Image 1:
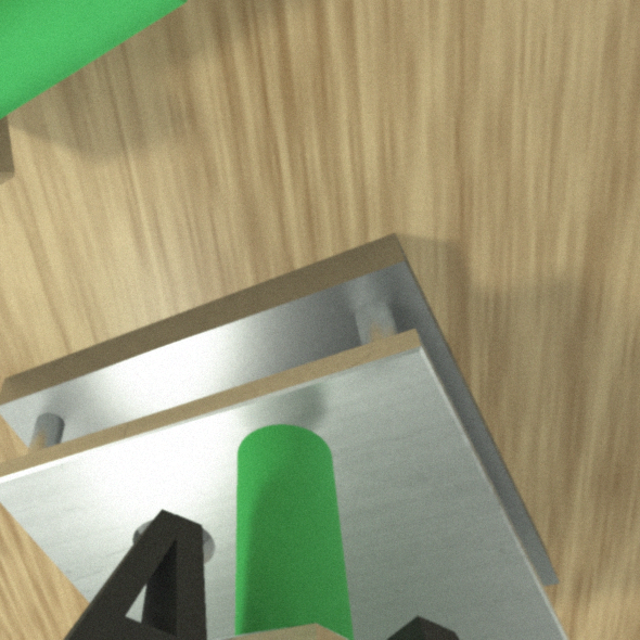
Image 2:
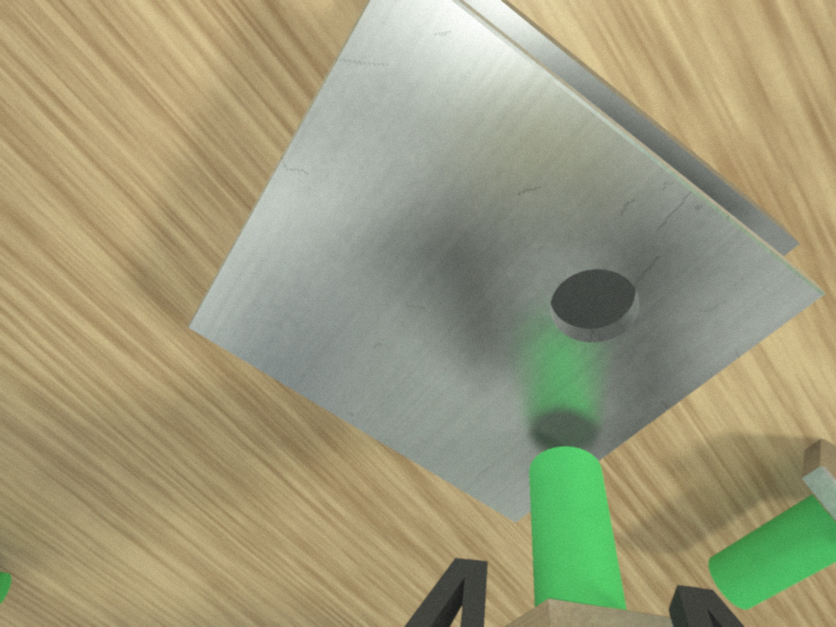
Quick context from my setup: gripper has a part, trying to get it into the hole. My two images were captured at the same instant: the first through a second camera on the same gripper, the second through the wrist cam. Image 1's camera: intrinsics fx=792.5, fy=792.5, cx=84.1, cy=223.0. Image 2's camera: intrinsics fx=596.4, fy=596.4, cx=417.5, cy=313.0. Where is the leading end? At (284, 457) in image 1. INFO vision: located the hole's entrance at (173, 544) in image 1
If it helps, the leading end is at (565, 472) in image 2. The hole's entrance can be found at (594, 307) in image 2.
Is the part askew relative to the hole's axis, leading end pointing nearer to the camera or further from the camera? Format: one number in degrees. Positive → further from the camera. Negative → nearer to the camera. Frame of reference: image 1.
0

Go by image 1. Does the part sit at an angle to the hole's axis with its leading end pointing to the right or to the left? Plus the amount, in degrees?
Right, 1°

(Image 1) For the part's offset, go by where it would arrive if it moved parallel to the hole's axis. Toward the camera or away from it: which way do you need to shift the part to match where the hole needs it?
Away

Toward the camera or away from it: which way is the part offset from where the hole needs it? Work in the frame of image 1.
Toward

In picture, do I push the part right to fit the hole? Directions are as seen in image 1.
No

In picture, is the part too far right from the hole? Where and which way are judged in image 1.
Yes
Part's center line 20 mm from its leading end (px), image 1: (291, 599)
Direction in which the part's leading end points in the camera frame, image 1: [0.17, -0.52, 0.84]
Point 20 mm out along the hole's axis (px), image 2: (610, 394)
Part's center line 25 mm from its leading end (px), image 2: (580, 613)
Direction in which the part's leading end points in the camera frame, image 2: [0.13, -0.53, 0.84]
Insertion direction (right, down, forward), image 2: [0.15, -0.53, 0.83]
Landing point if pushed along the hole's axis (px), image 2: (563, 451)
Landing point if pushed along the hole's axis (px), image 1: (281, 430)

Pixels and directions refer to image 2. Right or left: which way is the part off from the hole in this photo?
It's off to the left.
